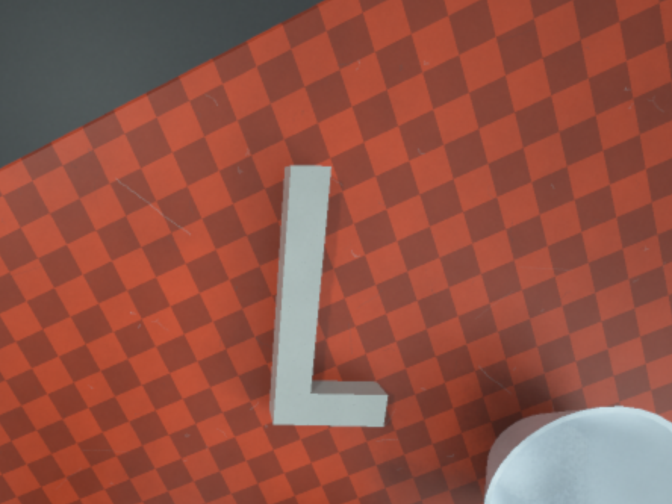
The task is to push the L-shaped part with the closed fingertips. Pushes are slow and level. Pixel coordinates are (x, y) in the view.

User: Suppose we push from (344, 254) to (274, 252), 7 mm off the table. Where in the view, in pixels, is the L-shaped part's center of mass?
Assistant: (308, 326)

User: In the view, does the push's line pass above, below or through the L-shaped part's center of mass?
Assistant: Above it

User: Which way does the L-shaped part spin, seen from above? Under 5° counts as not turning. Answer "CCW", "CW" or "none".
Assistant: CCW
